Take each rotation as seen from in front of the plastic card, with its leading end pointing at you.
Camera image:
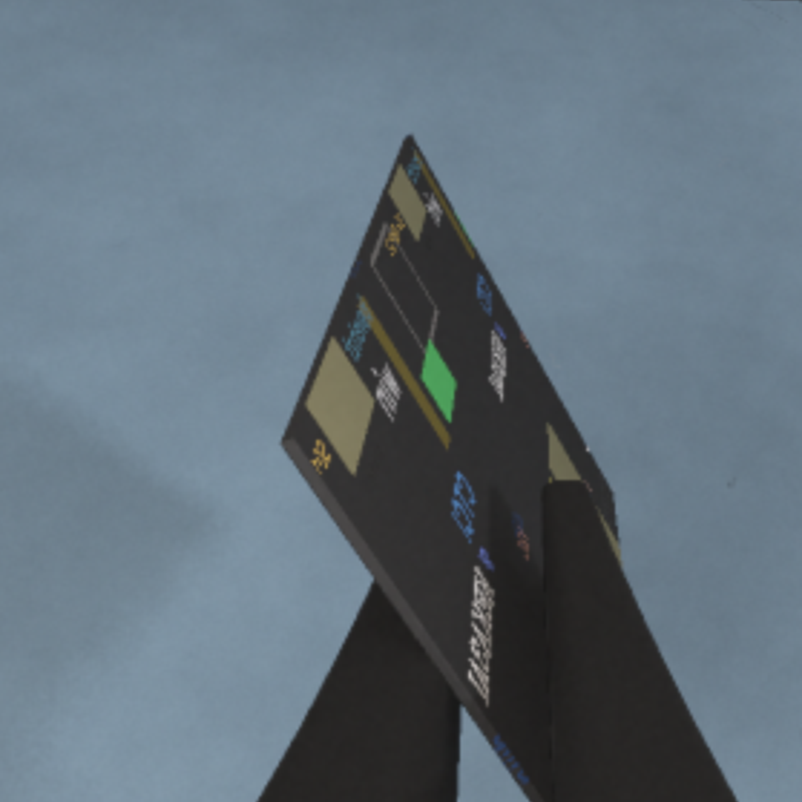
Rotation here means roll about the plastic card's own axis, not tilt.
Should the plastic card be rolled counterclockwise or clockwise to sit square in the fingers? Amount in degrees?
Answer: Counterclockwise, 26.1°
